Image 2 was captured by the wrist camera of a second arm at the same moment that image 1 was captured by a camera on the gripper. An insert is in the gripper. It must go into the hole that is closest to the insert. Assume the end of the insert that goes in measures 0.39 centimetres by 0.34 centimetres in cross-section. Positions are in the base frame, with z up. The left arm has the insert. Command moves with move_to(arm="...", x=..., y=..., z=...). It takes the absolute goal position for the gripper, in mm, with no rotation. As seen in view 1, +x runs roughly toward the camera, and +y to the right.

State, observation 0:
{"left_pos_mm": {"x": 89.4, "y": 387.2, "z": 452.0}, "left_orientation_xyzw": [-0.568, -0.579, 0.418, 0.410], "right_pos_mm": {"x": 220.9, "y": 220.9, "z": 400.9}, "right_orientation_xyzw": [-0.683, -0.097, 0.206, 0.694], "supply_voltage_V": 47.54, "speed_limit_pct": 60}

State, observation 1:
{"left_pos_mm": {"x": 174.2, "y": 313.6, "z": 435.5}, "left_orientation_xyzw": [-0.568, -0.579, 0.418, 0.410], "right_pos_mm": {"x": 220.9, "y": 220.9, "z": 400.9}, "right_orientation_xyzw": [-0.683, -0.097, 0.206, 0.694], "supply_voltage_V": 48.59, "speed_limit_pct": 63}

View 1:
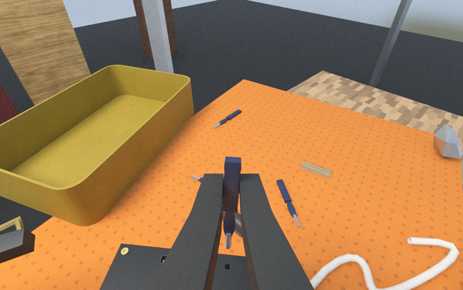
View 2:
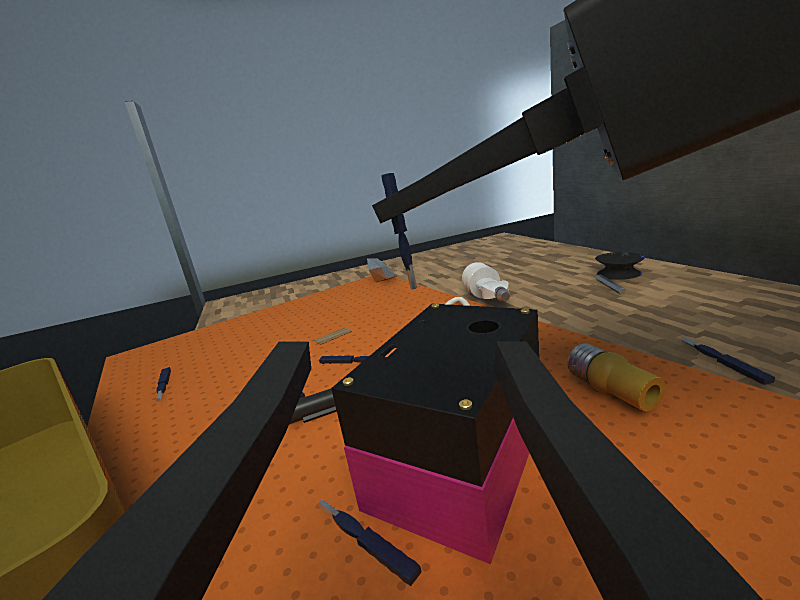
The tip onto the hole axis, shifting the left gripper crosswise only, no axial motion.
move_to(arm="left", x=176.5, y=313.3, z=435.5)
